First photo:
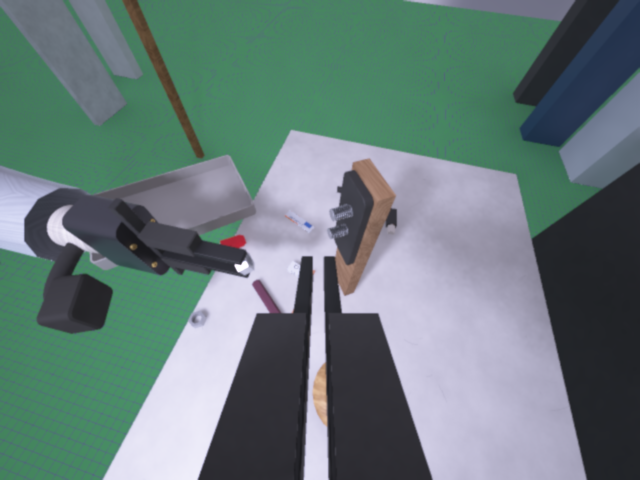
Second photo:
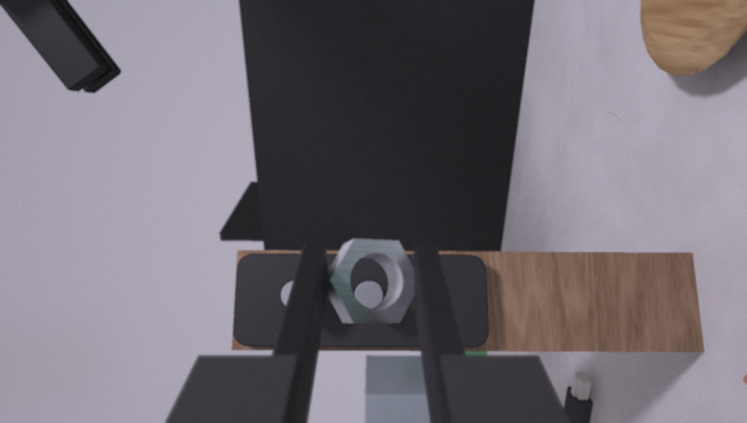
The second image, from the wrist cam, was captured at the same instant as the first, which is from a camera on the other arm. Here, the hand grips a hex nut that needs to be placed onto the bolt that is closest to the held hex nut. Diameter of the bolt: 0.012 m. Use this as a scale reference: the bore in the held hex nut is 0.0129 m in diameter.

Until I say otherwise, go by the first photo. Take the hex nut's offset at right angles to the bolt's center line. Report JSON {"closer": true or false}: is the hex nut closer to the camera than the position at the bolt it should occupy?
{"closer": true}
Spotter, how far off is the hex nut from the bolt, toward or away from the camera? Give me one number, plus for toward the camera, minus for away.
+1 mm
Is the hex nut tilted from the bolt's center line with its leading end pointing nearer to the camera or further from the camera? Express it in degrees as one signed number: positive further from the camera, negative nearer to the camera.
-15
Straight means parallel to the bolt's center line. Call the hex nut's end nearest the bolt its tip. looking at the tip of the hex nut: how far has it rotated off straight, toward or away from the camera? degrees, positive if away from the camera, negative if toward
-15°
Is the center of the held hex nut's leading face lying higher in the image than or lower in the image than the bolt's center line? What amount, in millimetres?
lower, 1 mm
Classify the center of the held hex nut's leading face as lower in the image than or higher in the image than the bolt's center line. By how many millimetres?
lower, 1 mm
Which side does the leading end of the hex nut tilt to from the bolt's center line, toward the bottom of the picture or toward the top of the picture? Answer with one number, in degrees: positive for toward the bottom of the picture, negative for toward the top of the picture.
-10
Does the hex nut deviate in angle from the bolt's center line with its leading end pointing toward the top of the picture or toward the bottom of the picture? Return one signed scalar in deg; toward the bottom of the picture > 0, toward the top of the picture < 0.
-10
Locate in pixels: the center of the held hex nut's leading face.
(249, 259)
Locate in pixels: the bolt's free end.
(329, 234)
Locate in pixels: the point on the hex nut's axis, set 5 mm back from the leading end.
(244, 261)
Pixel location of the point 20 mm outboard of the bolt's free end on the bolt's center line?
(310, 239)
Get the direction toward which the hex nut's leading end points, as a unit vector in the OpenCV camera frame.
[0.89, -0.45, -0.04]
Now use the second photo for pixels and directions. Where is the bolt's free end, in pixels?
(368, 295)
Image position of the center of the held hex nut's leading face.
(364, 283)
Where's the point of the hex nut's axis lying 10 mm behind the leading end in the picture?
(376, 280)
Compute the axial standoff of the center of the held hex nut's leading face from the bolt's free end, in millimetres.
80 mm
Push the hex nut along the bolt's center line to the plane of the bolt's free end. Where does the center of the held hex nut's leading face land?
(366, 291)
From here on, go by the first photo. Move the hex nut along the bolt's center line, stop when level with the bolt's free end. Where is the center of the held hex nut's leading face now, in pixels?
(329, 234)
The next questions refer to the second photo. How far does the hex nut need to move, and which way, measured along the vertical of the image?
1 mm toward the bottom
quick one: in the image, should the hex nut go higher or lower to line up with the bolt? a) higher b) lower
b
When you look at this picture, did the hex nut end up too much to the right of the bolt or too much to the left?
left
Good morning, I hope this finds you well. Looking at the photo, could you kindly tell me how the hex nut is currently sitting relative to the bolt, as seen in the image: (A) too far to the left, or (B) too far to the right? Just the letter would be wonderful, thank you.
A
